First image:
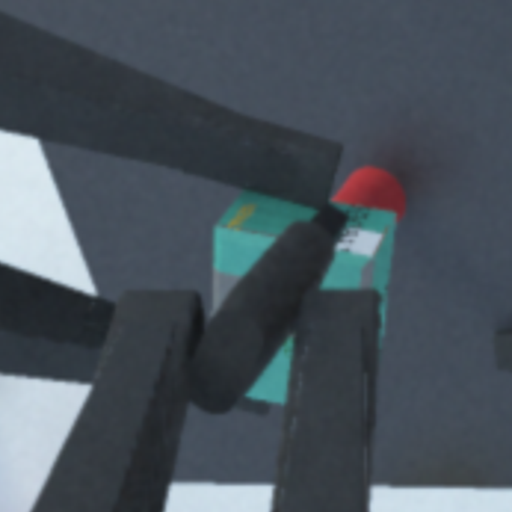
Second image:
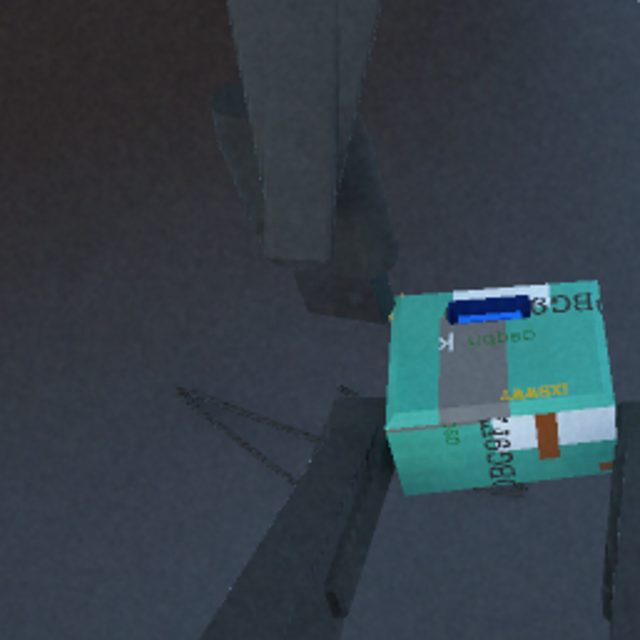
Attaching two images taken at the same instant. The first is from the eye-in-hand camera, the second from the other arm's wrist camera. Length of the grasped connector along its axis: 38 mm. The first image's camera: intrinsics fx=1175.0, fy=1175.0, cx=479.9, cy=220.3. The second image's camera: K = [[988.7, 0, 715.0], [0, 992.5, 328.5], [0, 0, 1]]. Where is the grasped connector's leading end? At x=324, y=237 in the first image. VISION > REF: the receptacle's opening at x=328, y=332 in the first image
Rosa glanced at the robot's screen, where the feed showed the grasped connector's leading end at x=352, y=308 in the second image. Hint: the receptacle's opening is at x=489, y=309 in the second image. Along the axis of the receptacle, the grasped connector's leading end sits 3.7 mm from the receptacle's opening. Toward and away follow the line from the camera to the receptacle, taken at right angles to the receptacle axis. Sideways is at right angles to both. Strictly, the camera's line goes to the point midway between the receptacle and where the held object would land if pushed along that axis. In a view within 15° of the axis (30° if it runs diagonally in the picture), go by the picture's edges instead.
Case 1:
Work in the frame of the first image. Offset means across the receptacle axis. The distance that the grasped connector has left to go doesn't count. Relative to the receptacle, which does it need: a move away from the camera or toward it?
away
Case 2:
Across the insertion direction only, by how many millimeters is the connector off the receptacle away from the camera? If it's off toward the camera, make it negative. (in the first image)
-18 mm
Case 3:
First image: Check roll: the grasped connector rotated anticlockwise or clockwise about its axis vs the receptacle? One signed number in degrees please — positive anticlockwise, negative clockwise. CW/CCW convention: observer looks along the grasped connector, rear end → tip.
-19
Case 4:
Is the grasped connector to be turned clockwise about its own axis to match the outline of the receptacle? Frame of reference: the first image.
no
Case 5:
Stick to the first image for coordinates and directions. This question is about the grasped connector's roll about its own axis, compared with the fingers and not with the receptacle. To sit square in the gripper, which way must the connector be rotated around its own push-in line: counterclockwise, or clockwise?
It must be rotated counterclockwise, by 26 degrees.
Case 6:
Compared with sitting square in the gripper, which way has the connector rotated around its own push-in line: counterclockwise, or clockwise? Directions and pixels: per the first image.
It has rotated clockwise, by 26 degrees.
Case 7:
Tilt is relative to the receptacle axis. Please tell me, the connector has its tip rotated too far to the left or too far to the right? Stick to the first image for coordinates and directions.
Too far to the right.
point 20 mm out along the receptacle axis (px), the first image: x=292, y=400
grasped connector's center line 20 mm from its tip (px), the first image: x=276, y=297
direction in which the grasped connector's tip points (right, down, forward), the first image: [0.22, -0.41, 0.88]
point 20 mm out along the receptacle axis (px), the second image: x=474, y=210
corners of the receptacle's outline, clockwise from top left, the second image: x=447, y=301, x=529, y=294, x=531, y=317, x=447, y=324
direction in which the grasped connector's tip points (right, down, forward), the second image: [-0.06, 0.63, 0.77]
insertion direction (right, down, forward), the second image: [-0.06, 0.69, 0.72]
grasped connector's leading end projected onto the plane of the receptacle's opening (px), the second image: x=357, y=325
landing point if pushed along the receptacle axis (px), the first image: x=330, y=227
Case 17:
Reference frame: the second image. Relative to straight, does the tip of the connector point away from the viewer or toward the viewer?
away
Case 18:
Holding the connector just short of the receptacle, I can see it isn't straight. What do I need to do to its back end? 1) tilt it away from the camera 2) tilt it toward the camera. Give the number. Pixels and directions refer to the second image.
1
